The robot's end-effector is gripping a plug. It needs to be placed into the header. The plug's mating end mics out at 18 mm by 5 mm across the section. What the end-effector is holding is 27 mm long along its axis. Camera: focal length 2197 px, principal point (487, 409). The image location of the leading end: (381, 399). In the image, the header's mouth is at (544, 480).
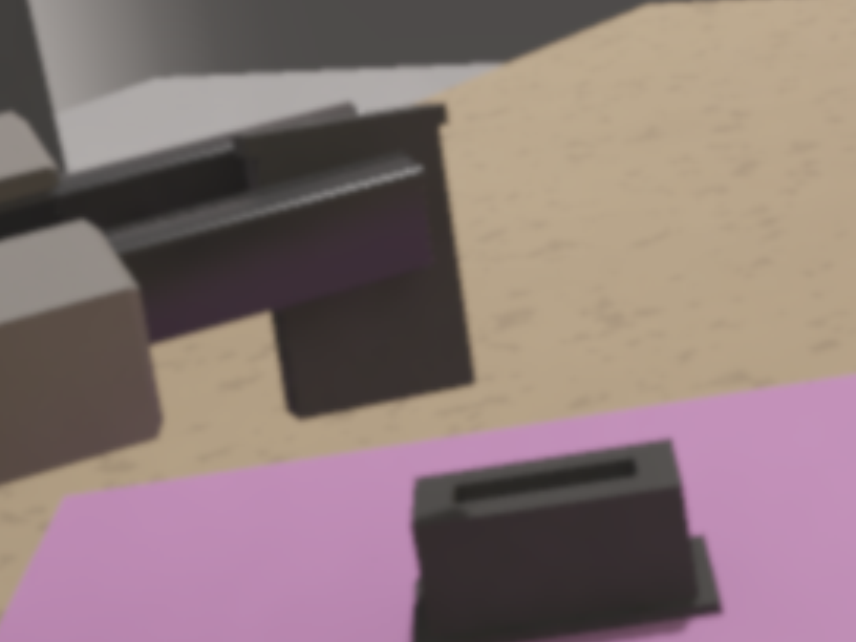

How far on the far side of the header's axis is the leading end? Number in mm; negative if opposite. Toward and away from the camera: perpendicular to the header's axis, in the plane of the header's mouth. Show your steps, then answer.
Leading end at (381, 399), header at (544, 480)
Gap along the axis ≈ 12.3 mm
Pushed straight in, it lands at (404, 517)
Its miss has a component of 11.9 px closer to the camera
Scale that way ≈ 3.6 px/mm
Offset = 11.9 / 3.6 = 3.3 mm
Final answer: -3.3
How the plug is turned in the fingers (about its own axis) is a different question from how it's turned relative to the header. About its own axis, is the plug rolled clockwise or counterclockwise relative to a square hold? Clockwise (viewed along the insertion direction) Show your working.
Across its leading end, its midline runs from (291, 418) to (470, 381)
Square in the fingers, that would run from (293, 419) to (468, 381)
So it's rolled about 3° clockwise
Final answer: clockwise
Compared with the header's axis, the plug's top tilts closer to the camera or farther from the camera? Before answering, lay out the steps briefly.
If it were straight, the plug would be seen about 72° from end-on
It's seen about 79° from end-on
Its top leans 79 - 72 = 7° farther from the camera, so its leading end points closer to the camera
Final answer: farther
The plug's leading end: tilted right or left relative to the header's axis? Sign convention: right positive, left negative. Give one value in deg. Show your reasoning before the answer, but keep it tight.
Leading end at (381, 399)
20 mm back along its center line: (350, 193)
If it were straight, that would be at (344, 198)
The difference has a component of 6.3 px right
At about 10.72 px/mm, that's 6.3 / 10.72 = 0.6 mm
Its top leans asin(0.6 / 20) = 2° that way, so its leading end points left
Final answer: -2
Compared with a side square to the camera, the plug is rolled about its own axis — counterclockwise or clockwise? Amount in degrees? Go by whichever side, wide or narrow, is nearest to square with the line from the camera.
15° counterclockwise
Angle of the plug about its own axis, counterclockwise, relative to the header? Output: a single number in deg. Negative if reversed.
20
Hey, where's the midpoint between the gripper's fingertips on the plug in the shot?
(390, 181)
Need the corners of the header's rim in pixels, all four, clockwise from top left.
(452, 485), (634, 457), (638, 476), (451, 504)
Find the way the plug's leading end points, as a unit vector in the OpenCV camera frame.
[0.14, 0.97, 0.20]
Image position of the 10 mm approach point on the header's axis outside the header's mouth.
(528, 386)
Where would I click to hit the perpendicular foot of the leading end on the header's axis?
(525, 364)
